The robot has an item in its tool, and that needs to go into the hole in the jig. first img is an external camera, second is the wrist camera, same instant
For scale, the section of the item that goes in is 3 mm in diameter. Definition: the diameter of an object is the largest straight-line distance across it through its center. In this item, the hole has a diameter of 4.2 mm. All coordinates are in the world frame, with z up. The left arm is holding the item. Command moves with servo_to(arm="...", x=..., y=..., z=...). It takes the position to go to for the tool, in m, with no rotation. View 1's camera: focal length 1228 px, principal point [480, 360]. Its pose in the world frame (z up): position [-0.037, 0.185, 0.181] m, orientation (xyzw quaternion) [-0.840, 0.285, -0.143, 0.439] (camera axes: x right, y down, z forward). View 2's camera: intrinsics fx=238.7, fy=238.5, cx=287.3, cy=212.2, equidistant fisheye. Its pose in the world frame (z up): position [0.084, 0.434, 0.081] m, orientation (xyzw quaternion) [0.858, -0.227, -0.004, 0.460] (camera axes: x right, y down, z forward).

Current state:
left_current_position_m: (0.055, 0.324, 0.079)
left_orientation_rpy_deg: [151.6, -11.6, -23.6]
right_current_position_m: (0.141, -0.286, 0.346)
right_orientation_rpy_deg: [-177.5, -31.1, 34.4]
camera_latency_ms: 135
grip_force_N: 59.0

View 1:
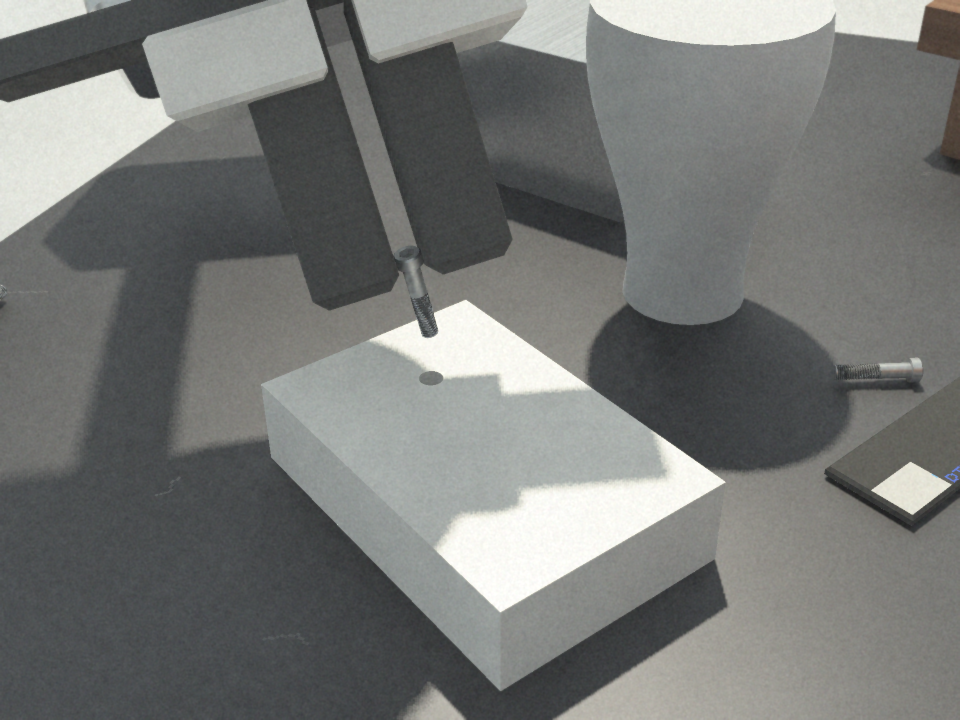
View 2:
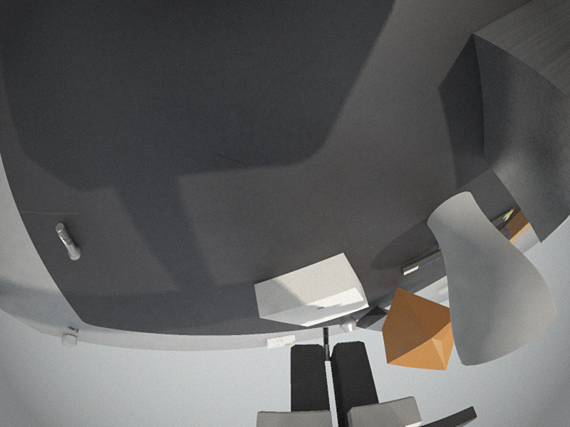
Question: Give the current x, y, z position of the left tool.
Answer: (0.055, 0.324, 0.079)

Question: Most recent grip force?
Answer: 59.0 N
